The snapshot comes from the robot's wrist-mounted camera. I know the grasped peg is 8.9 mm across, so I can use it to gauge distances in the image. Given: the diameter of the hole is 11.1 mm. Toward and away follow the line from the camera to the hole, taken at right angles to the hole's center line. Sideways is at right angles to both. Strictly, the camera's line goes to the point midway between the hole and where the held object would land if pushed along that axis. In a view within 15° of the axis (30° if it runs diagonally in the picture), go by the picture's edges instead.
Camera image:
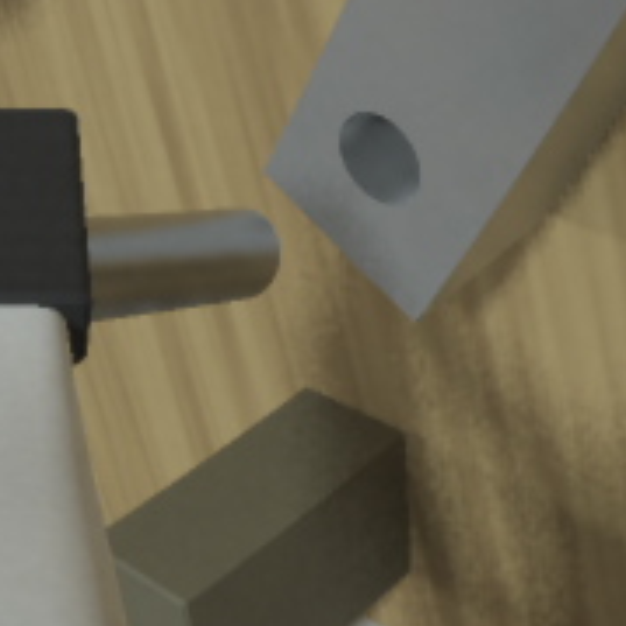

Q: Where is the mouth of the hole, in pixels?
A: (379, 159)
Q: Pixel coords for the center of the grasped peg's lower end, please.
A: (243, 253)
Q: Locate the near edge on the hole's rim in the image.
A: (407, 139)
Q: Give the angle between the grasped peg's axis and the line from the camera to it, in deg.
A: 32
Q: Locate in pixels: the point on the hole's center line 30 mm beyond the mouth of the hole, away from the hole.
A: (172, 295)
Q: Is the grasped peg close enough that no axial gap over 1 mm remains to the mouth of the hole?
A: No
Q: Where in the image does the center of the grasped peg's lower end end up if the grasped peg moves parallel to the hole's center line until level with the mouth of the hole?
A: (388, 155)
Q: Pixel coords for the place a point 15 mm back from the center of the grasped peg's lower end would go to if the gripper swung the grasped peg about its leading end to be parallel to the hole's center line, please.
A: (127, 327)
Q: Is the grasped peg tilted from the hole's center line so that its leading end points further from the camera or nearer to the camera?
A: Further
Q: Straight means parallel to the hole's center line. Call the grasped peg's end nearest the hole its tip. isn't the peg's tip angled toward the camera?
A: no
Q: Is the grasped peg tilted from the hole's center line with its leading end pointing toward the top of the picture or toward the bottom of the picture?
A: Down
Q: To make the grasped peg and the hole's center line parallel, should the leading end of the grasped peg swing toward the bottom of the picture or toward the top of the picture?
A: Up
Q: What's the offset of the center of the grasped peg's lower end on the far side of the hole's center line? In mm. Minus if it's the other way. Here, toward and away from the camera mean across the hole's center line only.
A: -1.6
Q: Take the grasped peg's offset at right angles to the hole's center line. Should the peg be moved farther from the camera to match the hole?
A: Yes
